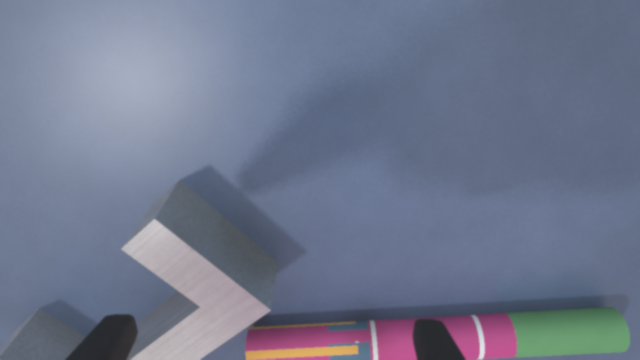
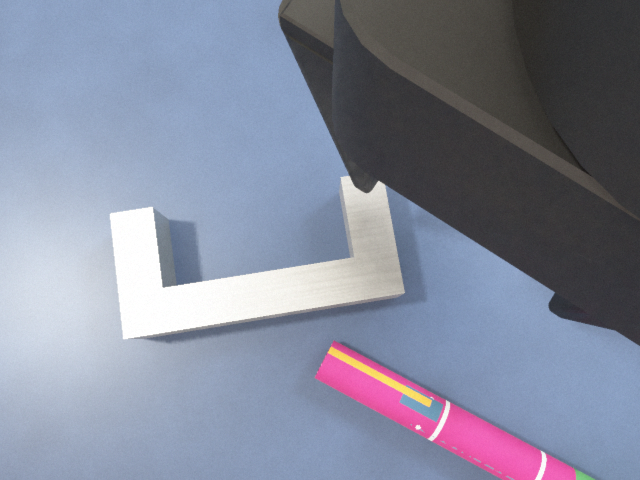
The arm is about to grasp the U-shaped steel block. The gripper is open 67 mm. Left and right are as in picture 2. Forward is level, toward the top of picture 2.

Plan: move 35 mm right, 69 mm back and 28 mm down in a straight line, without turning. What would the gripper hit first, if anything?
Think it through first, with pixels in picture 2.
Path of the gripper's tip: [462, 240] to [550, 447]
Height above the table: 50 mm to 22 mm
Nothing is in the way.
Answer: Nothing
